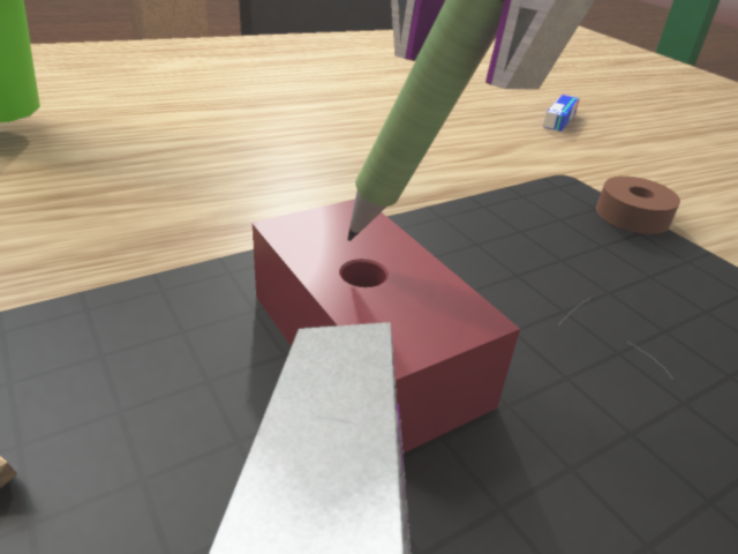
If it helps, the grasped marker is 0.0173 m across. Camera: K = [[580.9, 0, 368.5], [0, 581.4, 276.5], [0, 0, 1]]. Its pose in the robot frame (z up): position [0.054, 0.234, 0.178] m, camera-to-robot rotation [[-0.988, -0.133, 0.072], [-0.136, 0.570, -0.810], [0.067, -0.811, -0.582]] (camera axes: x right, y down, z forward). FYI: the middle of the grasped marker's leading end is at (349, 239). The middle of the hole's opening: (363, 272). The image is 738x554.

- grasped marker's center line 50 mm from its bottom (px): (400, 147)
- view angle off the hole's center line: 55 deg
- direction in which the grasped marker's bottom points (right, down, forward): [-0.37, 0.58, 0.73]
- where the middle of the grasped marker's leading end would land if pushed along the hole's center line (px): (348, 261)
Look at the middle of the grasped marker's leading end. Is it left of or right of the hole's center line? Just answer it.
left
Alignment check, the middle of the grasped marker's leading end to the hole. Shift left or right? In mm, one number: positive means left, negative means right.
-6.8
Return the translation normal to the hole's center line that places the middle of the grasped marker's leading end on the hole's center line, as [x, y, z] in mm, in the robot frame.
[-7.6, 6.5, 0.0]
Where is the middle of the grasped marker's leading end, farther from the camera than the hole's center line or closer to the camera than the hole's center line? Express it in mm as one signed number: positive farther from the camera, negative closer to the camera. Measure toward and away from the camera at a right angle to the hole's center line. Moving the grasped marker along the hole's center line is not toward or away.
7.3
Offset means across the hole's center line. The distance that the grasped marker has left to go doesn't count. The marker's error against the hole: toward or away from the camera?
Away
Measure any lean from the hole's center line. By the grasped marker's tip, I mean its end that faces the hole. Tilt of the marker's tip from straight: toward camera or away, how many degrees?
Away, 15°
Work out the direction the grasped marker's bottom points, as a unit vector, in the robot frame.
[0.34, -0.21, -0.92]
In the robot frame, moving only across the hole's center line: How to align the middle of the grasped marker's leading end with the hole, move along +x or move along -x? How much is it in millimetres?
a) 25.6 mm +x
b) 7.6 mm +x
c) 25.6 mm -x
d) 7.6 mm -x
d
